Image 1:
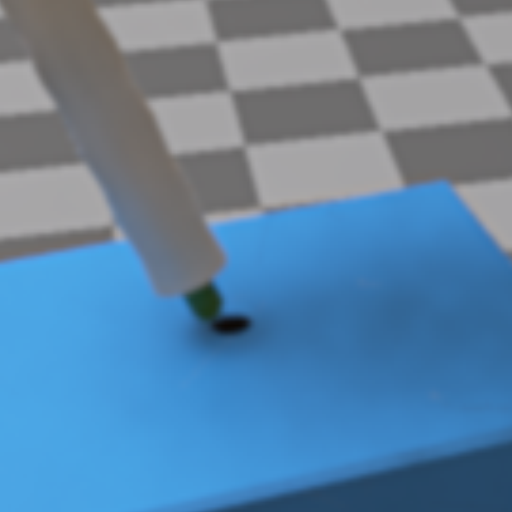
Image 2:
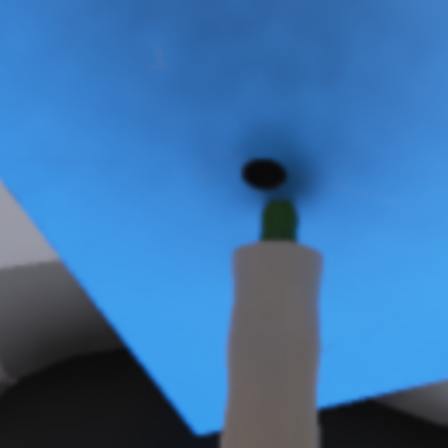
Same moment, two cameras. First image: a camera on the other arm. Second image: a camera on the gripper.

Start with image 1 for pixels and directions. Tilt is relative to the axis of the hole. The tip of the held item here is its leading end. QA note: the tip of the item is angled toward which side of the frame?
Right

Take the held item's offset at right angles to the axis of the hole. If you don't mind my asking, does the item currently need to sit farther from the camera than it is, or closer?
farther

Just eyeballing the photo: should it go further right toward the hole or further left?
It should go further right.

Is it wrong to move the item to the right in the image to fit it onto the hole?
No

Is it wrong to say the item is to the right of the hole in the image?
Yes

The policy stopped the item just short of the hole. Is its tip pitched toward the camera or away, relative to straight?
Its tip is pitched toward the camera.

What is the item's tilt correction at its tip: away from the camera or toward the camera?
The tip needs 4° away from the camera.
